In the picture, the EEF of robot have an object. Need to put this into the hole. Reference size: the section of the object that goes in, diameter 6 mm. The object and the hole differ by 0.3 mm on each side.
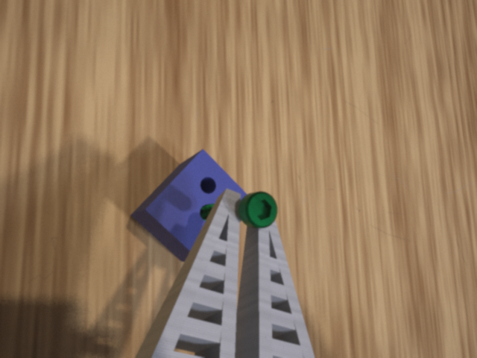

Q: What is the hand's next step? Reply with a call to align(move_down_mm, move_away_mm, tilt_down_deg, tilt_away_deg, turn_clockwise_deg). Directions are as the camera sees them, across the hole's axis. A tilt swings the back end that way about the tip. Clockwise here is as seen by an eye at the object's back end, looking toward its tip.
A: align(-9.6, 7.7, -2, 2, 0)
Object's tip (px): (207, 212)
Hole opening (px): (208, 185)
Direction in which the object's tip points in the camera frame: [-0.42, 0.10, 0.90]
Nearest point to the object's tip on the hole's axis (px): (218, 181)
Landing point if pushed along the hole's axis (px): (197, 214)
